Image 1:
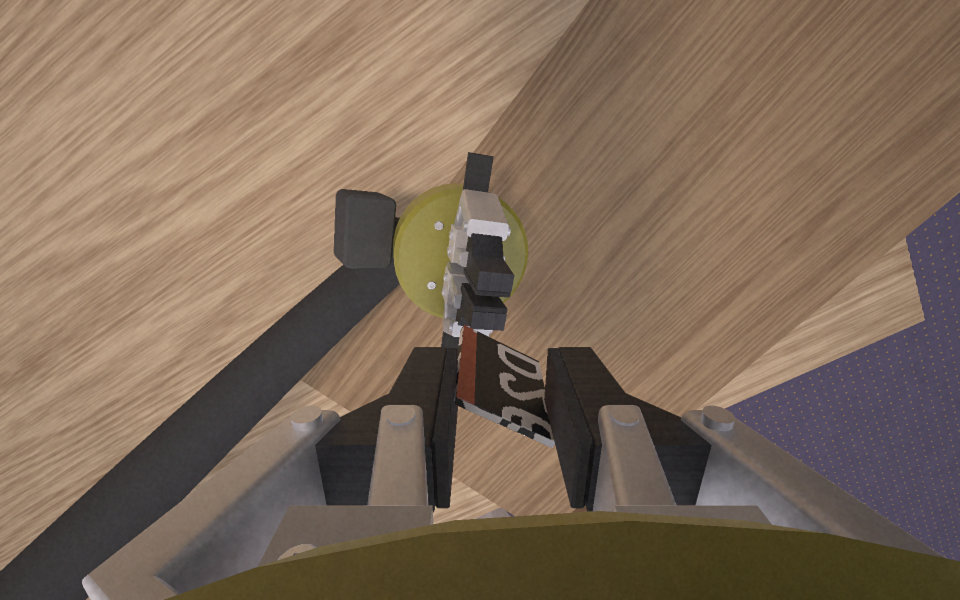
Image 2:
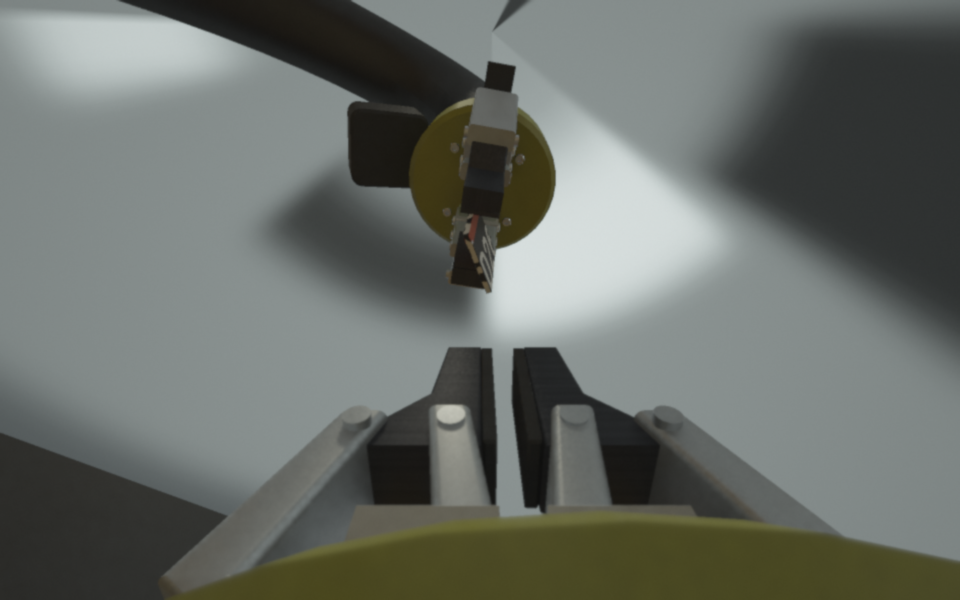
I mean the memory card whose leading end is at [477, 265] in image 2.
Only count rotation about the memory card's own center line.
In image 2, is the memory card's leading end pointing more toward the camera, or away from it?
toward
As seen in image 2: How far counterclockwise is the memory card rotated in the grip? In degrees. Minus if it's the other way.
28.6
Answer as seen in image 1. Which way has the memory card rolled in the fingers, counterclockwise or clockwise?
clockwise
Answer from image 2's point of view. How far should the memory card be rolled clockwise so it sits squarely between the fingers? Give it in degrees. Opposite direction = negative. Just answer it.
28.6
